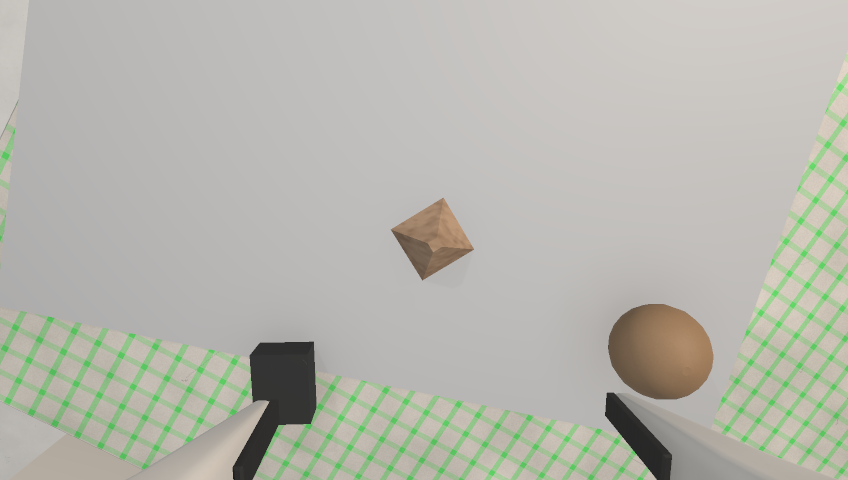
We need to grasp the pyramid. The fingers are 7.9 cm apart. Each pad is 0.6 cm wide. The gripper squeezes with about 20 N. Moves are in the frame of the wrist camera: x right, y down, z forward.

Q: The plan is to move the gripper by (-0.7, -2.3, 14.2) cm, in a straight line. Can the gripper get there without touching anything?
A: Yes.

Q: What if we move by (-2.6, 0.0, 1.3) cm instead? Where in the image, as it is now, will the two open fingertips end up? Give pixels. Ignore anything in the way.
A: (195, 393) and (490, 387)

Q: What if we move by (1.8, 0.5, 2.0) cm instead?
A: (366, 400) and (639, 394)

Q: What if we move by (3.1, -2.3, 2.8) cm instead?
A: (413, 297) and (670, 294)

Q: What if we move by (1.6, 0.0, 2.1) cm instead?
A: (357, 383) and (630, 378)
